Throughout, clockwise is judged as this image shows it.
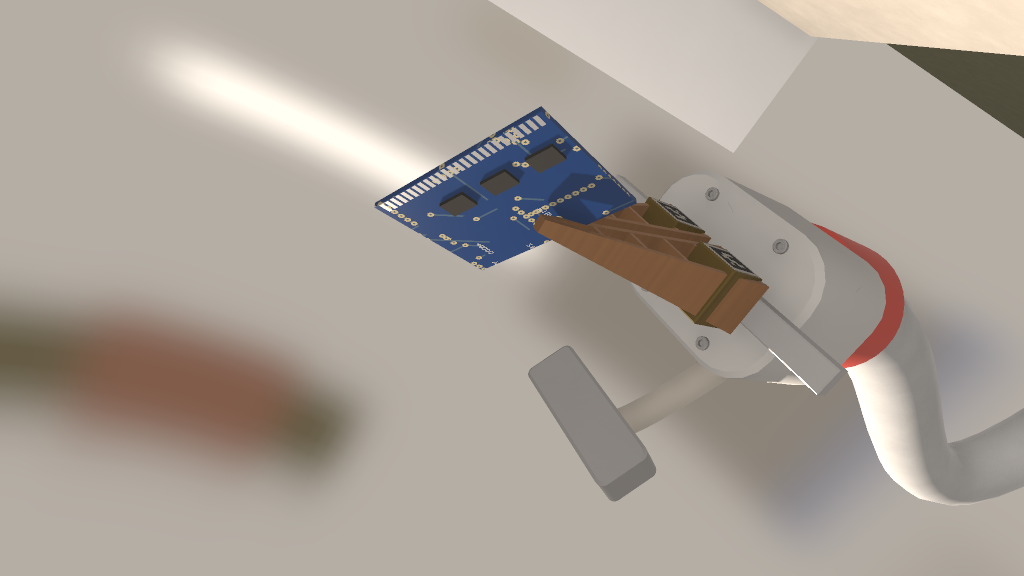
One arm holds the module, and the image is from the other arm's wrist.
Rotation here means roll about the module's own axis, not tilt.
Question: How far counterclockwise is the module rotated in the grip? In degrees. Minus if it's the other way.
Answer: -30
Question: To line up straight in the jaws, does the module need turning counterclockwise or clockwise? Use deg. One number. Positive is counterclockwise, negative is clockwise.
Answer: 30
